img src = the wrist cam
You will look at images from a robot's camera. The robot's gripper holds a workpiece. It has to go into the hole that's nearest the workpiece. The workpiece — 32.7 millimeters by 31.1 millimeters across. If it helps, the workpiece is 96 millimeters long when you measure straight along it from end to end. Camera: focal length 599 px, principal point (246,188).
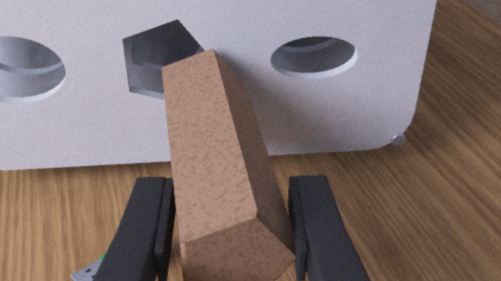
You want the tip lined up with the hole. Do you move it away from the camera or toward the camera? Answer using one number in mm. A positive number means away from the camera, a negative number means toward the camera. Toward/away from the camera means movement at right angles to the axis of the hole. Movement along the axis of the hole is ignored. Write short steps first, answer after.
Tip at (200,87), hole at (165,64)
Gap along the axis ≈ 1.1 mm
Pushed straight in, it lands at (200,86)
Its miss has a component of 22.5 px away from the camera
Scale that way ≈ 2.41 px/mm
Offset = 22.5 / 2.41 = 9.3 mm
Answer: -9.3
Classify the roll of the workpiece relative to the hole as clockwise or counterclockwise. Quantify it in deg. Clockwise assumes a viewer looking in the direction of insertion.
0°
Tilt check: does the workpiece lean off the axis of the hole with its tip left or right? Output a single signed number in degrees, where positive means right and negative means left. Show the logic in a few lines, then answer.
Tip at (200,87)
50 mm back along its center line: (215,161)
If it were straight, that would be at (206,162)
The difference has a component of 9.3 px right
At about 3.17 px/mm, that's 9.3 / 3.17 = 2.9 mm
Its tail end leans asin(2.9 / 50) = 3° that way, so its tip points left
Answer: -3
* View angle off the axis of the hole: 26°
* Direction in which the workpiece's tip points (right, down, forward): [-0.16, -0.60, 0.78]
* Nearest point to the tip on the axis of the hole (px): (165,65)
